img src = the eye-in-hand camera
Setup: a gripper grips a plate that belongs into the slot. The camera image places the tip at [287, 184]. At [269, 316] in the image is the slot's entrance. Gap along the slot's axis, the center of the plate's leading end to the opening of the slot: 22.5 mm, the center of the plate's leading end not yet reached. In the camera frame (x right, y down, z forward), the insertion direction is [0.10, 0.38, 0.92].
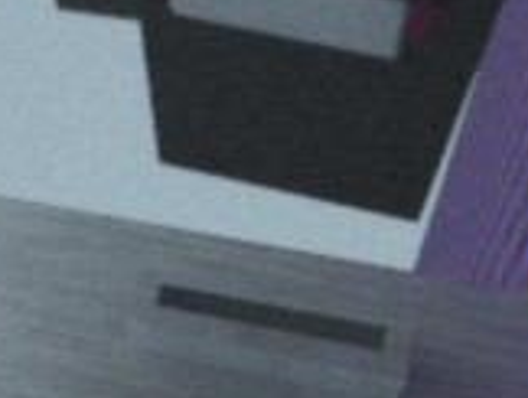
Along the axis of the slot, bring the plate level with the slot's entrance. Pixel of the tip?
[283, 270]
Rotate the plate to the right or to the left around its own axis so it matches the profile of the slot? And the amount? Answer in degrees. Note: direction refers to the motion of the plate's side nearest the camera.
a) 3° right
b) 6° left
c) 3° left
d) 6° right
a
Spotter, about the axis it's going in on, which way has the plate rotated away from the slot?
Clockwise
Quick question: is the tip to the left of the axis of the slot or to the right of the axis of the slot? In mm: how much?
right, 2 mm
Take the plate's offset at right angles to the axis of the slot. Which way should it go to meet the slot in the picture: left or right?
Left
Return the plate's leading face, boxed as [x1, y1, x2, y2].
[158, 146, 422, 224]
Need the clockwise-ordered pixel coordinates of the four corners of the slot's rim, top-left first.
[161, 283], [388, 327], [384, 351], [154, 305]
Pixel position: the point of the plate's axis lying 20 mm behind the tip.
[299, 74]
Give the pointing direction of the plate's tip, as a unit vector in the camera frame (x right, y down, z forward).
[0.07, 0.38, 0.92]
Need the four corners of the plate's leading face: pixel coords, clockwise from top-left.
[165, 146], [422, 205], [418, 224], [158, 164]
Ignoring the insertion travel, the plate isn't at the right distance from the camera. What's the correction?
Bring it closer to the camera.
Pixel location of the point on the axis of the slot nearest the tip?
[271, 237]
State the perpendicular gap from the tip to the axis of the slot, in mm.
7 mm
